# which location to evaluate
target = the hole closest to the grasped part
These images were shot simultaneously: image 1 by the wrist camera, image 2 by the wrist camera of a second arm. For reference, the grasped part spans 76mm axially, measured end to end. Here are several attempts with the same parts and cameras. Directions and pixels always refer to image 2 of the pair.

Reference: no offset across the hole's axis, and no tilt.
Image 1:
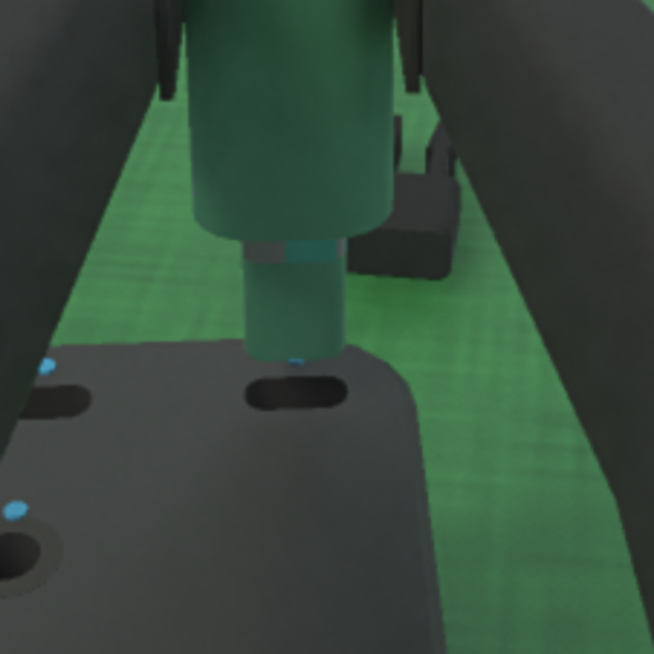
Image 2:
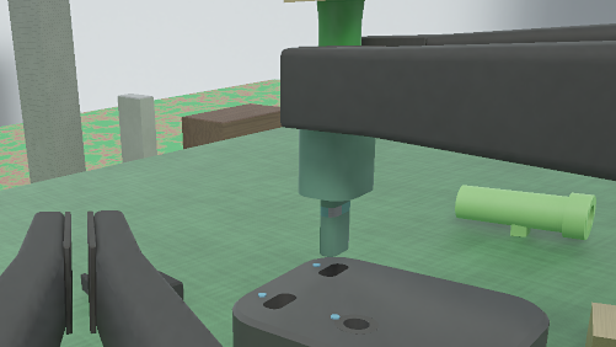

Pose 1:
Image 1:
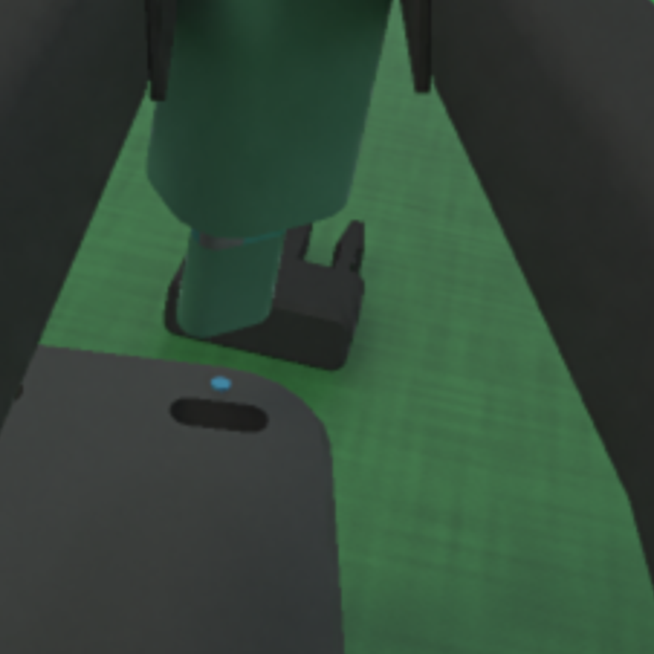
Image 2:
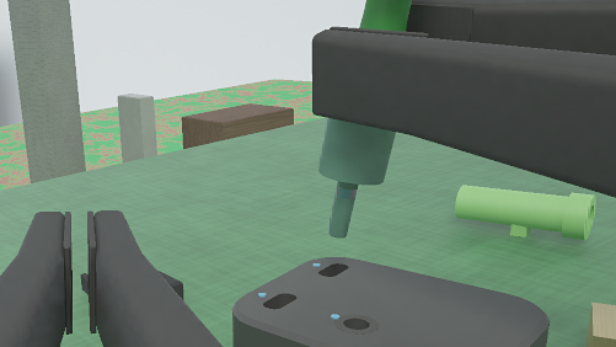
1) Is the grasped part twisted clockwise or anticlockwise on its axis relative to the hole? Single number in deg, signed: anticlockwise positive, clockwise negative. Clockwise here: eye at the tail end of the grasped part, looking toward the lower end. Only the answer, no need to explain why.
+30

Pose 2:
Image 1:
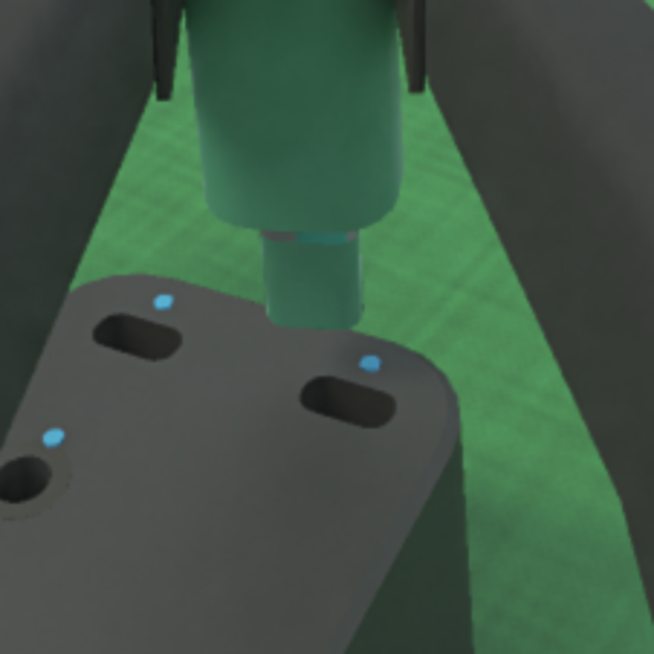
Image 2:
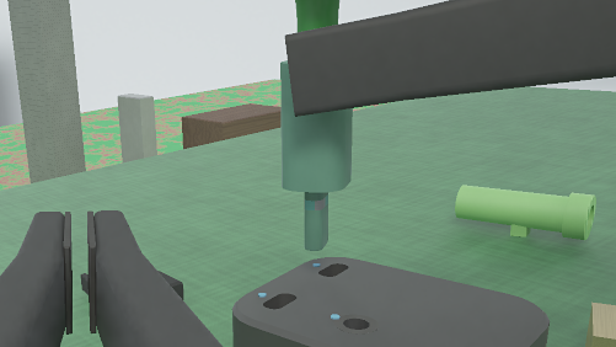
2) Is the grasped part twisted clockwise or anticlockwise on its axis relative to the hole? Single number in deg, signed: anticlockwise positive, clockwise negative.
+18

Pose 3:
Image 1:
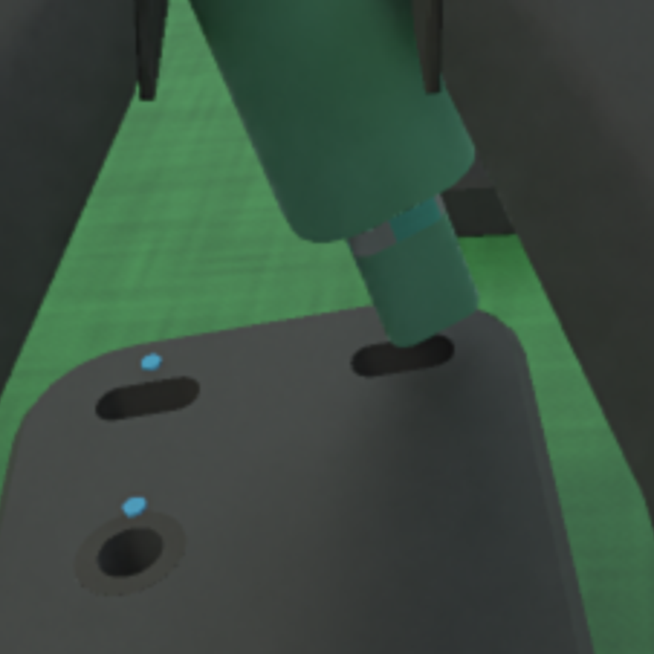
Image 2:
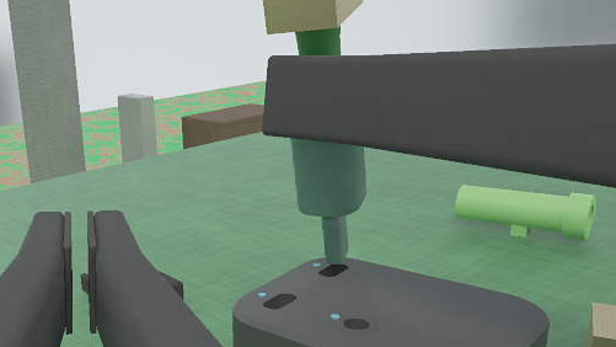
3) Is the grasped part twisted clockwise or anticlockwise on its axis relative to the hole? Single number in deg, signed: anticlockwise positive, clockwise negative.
+16

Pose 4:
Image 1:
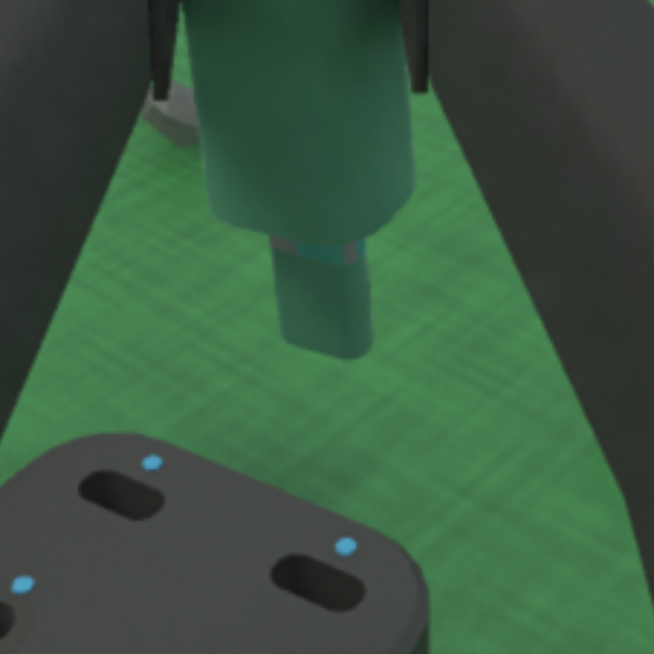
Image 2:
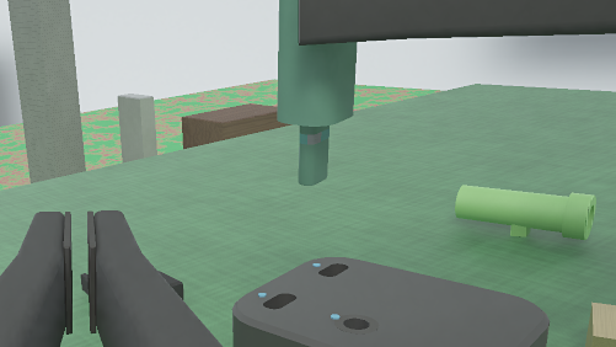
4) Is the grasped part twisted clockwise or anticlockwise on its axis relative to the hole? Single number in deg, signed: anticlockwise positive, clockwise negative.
+2

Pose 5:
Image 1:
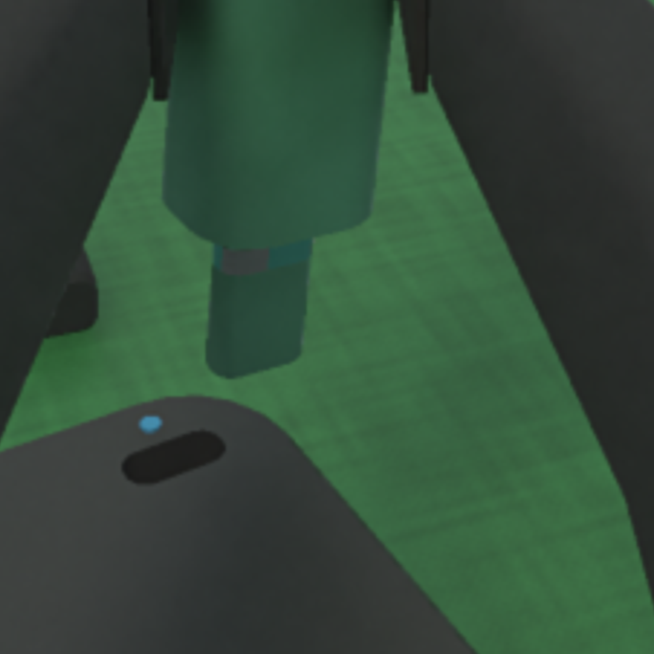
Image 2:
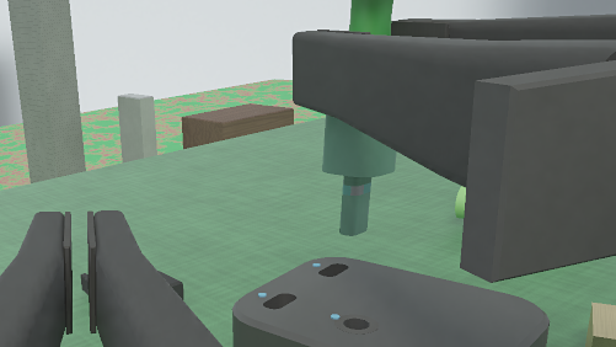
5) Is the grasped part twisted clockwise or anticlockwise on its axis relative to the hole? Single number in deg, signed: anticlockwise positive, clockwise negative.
+1
